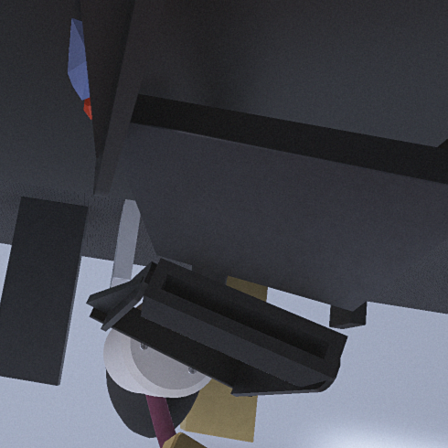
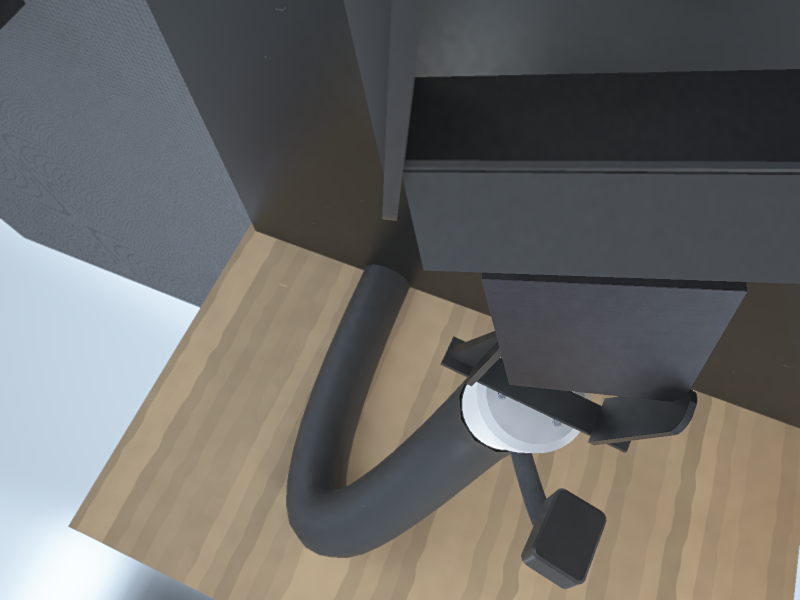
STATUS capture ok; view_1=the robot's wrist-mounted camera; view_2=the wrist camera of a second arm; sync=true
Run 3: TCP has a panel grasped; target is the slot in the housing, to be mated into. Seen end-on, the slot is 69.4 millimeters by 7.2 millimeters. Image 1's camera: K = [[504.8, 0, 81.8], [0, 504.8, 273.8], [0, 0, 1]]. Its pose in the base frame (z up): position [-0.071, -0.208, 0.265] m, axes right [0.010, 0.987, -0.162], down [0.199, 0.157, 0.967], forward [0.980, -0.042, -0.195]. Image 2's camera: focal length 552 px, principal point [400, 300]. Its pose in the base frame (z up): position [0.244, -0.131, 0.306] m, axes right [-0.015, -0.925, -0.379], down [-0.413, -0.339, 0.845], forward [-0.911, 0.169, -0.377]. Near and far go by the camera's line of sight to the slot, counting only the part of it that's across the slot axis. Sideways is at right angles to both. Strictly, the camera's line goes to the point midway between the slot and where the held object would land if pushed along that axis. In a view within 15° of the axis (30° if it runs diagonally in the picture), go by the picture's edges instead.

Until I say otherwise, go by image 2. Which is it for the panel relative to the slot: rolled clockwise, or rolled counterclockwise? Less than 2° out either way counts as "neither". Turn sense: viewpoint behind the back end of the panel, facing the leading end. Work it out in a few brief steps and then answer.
Across its leading end, its midline runs from [482, 270] to [746, 280]
Matched to the slot, that would run from [481, 277] to [745, 271]
So it's rolled about 5° counterclockwise
Answer: counterclockwise
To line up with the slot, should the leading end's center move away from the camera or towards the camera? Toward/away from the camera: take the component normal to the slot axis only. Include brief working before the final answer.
Image 2: leading end at [605, 274], slot at [606, 239]
Image 1: leading end at [251, 273], slot at [242, 315]
Let g be the gap along the axis, d the offset away from image 2's camera, and s the offset to the right in image 2
s ≈ 3.4 mm
In image 2 it looks 9.2 mm out along the axis: 0.5 g - 0.87 d + 0.02 s = 9.2
In image 1 it looks 13.0 mm out along the axis: 0.31 g + 0.68 d - 0.67 s = 13.0
Solving: g = 32.0 mm, d = 7.9 mm
Answer: towards
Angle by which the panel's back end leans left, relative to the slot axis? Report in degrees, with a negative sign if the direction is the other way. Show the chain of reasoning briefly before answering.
Leading end at [605, 274]
50 mm back along its center line: [596, 344]
If it were straight, that would be at [576, 330]
The difference has a component of 24.6 px right
At about 2.94 px/mm, that's 24.6 / 2.94 = 8.4 mm
Its back end leans asin(8.4 / 50) = 10° that way, so its leading end points left
Answer: -10
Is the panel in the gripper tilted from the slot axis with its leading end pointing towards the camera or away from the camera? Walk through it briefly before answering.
Leading end at [605, 274]
50 mm back along its center line: [596, 344]
If it were straight, that would be at [576, 330]
The difference has a component of 5.0 px towards the camera
At about 2.62 px/mm, that's 5.0 / 2.62 = 1.9 mm
Its back end leans asin(1.9 / 50) = 2° that way, so its leading end points away from the camera
Answer: away
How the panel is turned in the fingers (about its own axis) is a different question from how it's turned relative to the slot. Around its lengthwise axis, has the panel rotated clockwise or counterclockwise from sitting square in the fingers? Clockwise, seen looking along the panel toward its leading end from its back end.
clockwise
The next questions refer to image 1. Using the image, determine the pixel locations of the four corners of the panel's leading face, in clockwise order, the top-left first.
[162, 239], [357, 293], [352, 311], [156, 255]
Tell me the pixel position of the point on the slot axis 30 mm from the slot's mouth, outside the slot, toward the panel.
[261, 296]
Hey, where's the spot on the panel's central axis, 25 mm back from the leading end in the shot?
[256, 252]
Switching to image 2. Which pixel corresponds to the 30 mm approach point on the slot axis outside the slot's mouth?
[583, 290]
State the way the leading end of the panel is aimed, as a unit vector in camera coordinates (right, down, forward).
[-0.26, -0.46, -0.85]
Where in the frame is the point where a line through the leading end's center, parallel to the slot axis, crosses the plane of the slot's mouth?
[635, 216]
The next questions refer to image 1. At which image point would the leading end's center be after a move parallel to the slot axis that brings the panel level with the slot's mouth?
[233, 296]
